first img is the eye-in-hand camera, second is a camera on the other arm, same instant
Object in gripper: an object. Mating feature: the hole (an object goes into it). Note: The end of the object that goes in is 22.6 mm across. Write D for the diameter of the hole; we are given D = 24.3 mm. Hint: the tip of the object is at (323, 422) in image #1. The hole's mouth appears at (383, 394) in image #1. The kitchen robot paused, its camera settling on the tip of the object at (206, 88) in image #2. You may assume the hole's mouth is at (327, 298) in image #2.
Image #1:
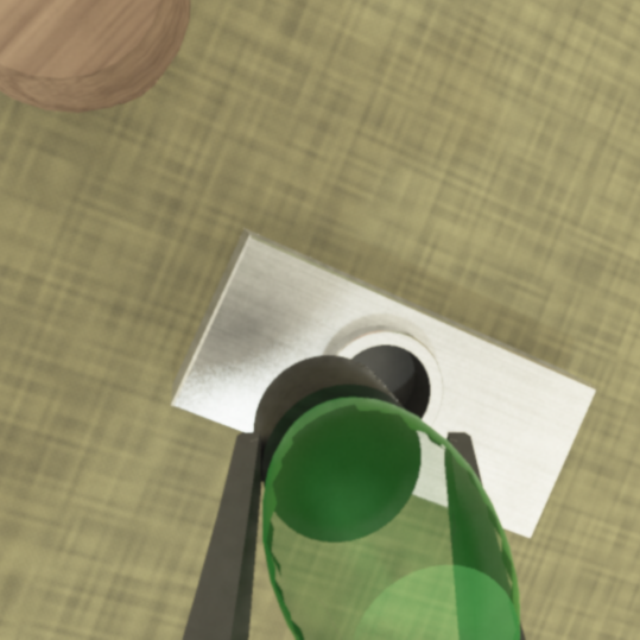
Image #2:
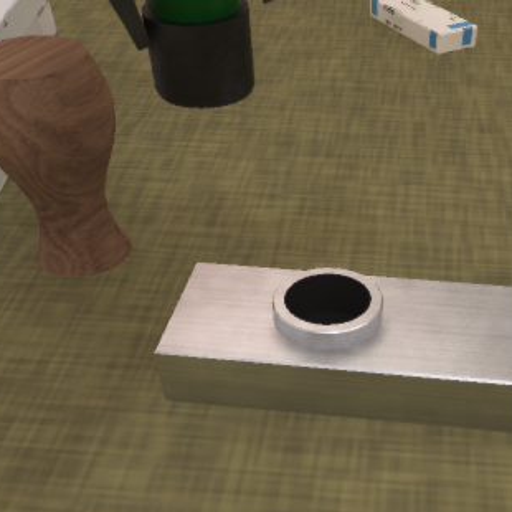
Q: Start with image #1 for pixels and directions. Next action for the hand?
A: Move the object 23.9 mm right and 13.8 mm down in the image. Then push it straight in.
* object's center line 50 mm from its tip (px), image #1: (418, 615)
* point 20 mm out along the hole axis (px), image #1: (407, 423)
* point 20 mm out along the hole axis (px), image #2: (326, 232)
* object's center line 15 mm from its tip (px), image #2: (196, 13)
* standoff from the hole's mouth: 52.3 mm
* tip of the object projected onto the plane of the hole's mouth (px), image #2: (232, 285)
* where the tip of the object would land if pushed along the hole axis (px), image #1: (283, 342)
